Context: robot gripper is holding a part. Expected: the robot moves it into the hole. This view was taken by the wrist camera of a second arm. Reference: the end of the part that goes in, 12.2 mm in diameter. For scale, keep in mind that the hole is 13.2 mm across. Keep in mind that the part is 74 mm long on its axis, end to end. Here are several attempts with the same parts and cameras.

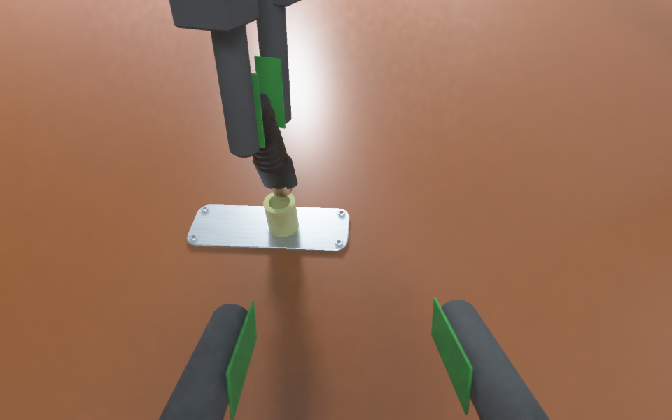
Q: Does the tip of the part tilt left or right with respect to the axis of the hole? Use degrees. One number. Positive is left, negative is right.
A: -6.0
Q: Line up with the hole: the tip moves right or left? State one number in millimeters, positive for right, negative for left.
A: -3.5
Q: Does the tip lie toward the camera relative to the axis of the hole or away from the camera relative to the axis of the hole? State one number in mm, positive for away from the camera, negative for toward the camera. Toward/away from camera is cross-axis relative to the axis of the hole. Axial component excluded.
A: 4.5
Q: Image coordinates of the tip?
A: (282, 189)
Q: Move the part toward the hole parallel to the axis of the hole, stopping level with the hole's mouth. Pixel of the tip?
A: (283, 195)
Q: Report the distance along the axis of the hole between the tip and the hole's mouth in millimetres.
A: 5.3 mm

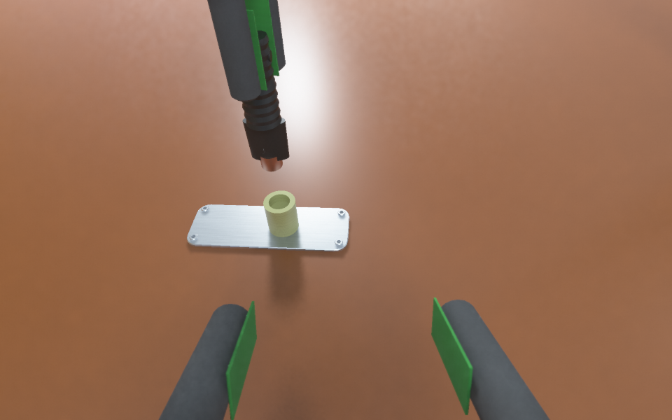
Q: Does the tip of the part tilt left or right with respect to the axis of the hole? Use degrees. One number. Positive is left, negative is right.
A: 0.0
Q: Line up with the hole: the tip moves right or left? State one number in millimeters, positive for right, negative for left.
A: 0.0
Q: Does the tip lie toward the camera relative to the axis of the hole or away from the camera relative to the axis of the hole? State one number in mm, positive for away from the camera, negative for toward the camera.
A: 0.0
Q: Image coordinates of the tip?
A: (272, 165)
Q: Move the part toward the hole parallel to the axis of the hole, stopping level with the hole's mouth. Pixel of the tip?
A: (279, 201)
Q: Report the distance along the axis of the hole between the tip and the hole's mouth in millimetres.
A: 29.4 mm

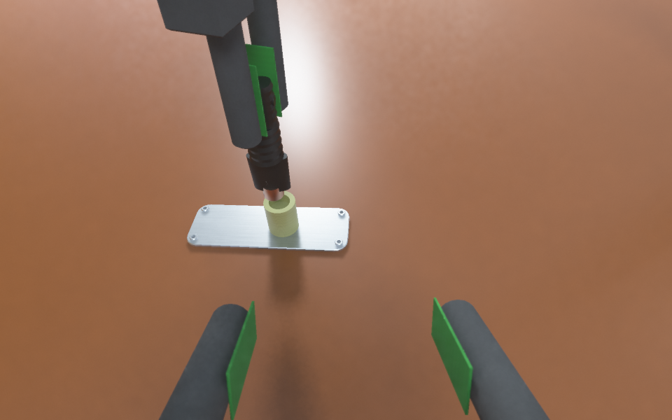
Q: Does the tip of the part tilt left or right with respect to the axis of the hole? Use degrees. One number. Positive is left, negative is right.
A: 0.3
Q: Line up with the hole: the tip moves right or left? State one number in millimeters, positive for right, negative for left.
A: 2.2
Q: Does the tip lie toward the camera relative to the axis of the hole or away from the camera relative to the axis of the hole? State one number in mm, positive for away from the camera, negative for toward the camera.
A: -5.3
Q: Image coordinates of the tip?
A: (274, 194)
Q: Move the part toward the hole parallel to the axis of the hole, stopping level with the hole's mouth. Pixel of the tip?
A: (276, 208)
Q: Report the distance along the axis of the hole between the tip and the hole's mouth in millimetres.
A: 12.0 mm

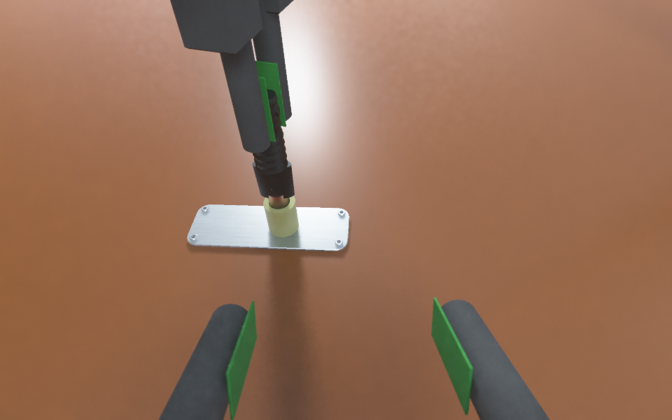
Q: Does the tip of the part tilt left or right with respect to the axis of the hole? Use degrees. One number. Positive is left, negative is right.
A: 0.0
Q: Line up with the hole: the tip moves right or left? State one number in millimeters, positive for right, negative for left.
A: 0.2
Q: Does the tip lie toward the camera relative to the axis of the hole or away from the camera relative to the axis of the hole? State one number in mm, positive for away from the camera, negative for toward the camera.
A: 0.2
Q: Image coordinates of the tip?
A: (278, 201)
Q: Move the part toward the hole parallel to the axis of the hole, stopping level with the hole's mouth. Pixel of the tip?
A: (278, 201)
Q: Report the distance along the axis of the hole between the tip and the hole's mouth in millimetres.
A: 0.2 mm

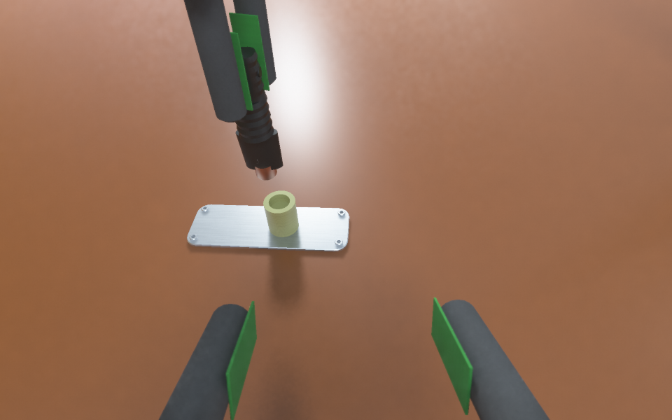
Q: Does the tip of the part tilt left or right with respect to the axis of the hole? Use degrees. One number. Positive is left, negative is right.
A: -1.8
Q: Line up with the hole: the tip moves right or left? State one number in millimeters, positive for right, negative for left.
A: 4.0
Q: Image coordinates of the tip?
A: (266, 173)
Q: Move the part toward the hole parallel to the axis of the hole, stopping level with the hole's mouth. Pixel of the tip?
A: (272, 202)
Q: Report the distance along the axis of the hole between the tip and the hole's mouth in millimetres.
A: 23.7 mm

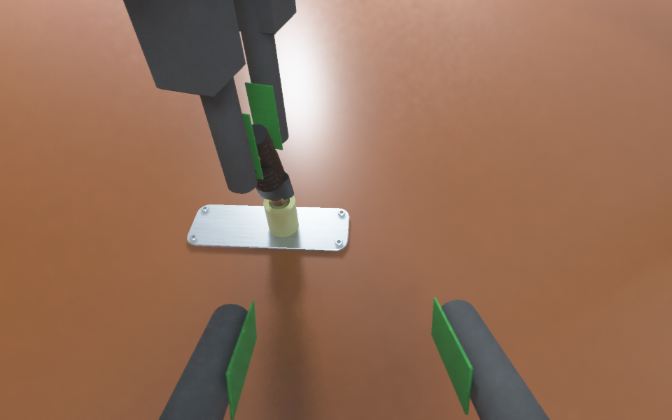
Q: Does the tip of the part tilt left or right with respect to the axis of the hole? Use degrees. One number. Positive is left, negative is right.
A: -6.2
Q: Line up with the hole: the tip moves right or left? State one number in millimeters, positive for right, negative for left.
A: -0.1
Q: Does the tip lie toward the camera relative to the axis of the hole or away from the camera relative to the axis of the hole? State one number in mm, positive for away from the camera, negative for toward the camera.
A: 0.3
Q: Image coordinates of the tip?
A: (278, 197)
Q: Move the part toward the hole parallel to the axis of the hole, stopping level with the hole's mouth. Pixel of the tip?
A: (279, 201)
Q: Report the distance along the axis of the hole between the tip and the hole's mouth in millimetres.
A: 3.0 mm

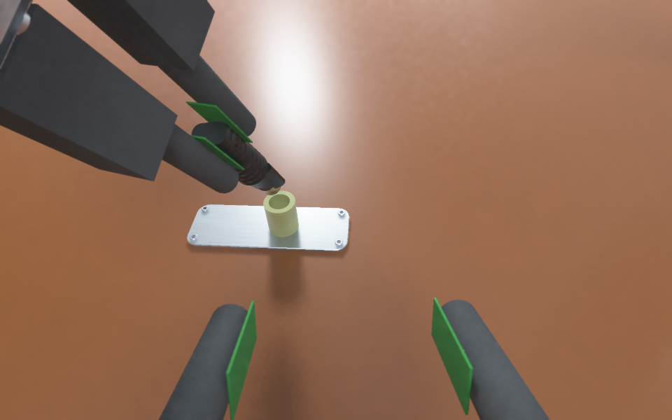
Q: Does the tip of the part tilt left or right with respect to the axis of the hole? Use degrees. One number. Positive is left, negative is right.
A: -17.0
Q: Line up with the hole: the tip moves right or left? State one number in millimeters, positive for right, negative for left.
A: 2.5
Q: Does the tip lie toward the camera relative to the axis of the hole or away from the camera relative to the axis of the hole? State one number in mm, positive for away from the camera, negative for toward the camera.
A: -0.3
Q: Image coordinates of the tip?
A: (272, 185)
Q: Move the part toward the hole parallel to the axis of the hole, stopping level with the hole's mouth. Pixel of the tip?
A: (275, 202)
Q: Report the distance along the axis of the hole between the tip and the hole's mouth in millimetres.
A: 14.2 mm
